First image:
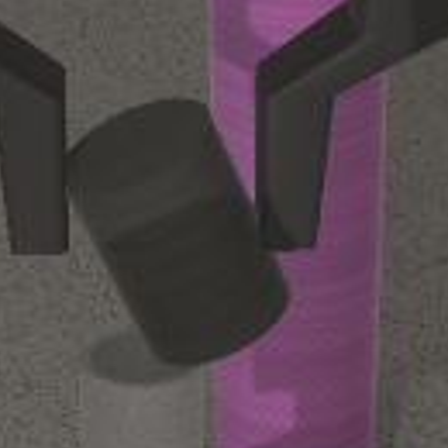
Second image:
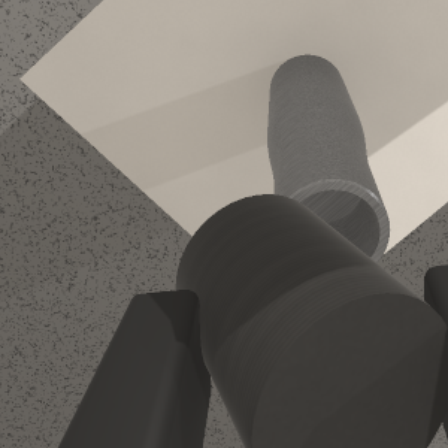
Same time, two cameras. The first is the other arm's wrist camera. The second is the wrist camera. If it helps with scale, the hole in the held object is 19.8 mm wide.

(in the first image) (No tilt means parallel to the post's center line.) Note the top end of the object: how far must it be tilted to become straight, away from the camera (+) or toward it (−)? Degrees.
3.7°

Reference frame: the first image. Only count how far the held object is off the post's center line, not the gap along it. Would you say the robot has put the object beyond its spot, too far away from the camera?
Yes

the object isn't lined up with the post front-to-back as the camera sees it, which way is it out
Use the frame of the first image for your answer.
back, away from the camera

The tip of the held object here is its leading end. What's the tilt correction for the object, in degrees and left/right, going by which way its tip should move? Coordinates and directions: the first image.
22.2° left

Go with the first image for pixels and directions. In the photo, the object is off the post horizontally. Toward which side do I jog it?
The left side
